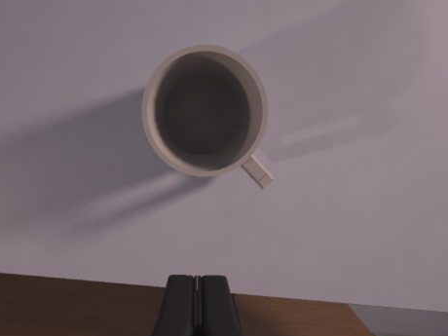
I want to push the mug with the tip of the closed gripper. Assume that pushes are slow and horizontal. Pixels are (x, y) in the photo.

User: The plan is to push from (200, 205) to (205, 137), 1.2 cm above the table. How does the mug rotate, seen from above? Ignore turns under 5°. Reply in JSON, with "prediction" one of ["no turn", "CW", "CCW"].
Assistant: {"prediction": "no turn"}
